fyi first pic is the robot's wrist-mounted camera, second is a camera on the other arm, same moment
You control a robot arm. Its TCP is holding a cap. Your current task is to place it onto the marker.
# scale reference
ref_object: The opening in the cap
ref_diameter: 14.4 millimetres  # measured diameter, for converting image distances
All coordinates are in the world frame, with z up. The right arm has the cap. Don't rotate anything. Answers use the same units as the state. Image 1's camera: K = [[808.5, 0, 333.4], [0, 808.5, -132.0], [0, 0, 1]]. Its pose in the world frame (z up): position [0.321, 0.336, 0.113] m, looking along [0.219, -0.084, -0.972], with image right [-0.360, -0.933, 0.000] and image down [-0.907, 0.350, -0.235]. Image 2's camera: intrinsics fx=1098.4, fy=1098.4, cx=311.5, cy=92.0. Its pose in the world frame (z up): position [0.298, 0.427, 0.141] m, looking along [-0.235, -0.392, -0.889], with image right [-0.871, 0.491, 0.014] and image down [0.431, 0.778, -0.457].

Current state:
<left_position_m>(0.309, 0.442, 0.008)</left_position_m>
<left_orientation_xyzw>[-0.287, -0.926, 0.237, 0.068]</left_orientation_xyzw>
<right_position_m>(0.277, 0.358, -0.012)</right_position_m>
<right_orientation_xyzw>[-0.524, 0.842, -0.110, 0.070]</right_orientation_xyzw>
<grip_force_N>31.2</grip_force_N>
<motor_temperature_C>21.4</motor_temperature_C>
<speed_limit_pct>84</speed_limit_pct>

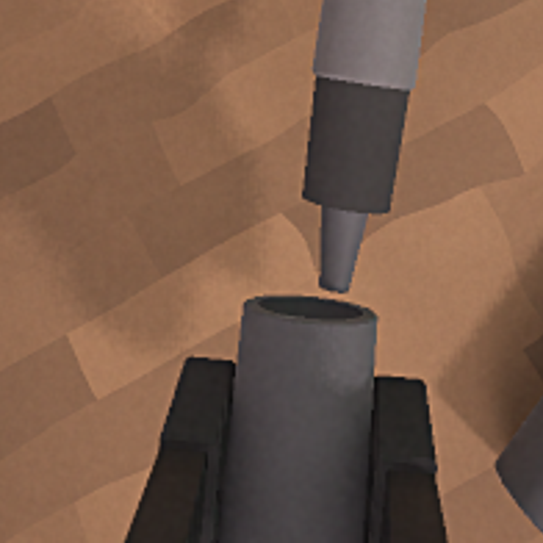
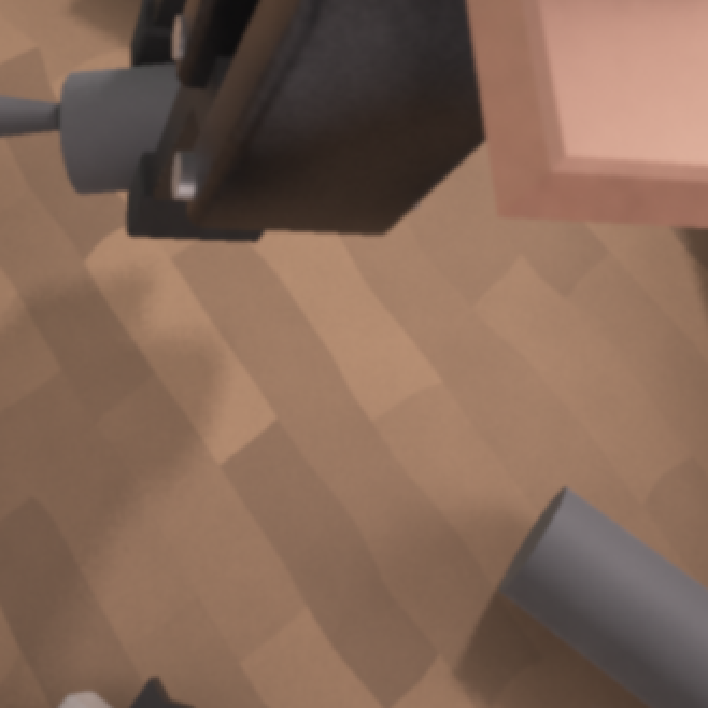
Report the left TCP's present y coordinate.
0.442

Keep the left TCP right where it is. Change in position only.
(0.000, 0.000, 0.000)
